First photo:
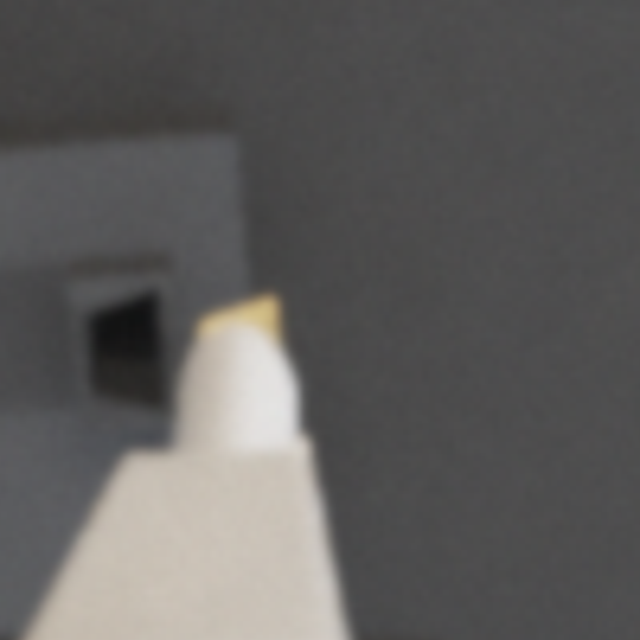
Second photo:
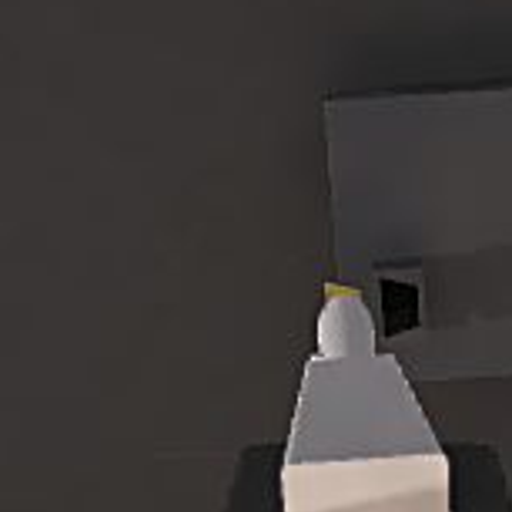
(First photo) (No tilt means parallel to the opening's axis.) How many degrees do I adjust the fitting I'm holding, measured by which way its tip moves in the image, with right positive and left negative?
-3.1°

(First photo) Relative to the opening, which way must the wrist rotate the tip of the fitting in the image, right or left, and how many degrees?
Left, 3.1 degrees

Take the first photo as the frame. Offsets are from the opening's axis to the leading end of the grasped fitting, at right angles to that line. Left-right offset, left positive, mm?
-10.6 mm
